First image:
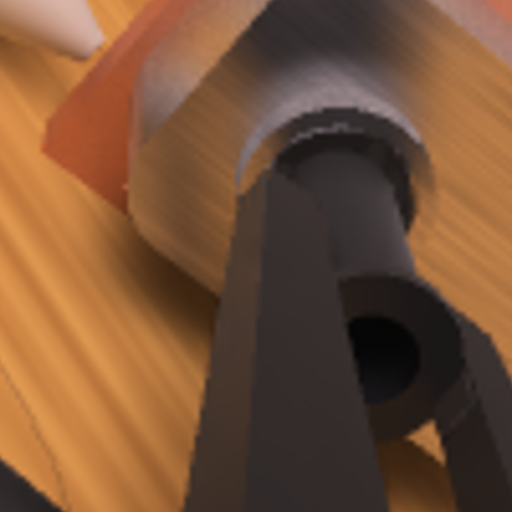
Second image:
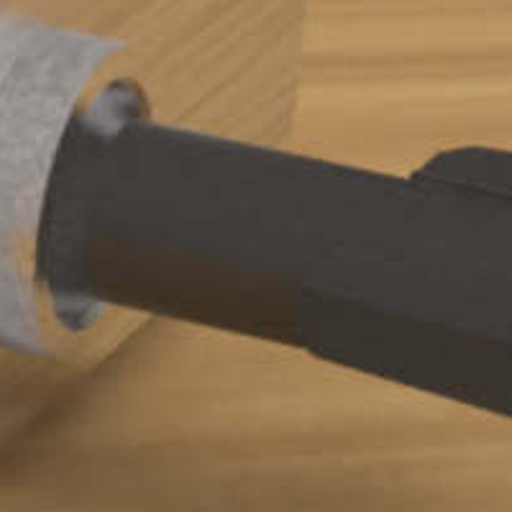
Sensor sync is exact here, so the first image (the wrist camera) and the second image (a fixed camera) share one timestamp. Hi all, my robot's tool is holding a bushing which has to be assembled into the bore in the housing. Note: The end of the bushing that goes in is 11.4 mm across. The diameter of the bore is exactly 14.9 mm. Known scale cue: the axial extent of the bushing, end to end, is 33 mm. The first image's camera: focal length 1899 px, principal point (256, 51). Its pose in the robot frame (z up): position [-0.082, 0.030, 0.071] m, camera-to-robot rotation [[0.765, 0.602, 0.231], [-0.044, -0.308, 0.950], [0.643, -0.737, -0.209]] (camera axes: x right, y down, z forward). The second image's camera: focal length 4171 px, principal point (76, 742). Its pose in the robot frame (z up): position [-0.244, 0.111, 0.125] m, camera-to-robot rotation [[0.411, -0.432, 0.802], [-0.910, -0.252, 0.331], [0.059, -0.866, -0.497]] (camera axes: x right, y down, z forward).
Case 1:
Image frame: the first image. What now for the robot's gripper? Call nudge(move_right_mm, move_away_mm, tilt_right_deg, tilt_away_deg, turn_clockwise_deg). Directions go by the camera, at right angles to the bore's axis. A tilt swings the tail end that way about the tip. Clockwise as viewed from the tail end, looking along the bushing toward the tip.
nudge(0.2, 0.3, 0, 0, 0)
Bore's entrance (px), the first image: (337, 201)
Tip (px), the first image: (336, 204)
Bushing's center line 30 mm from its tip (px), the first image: (367, 343)
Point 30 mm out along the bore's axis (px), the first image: (368, 338)
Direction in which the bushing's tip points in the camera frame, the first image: [-0.04, -0.31, 0.95]
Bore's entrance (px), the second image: (101, 204)
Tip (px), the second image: (119, 210)
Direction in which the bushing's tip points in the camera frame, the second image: [-0.91, -0.25, 0.33]
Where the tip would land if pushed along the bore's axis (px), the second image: (99, 206)
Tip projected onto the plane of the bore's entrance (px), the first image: (335, 199)
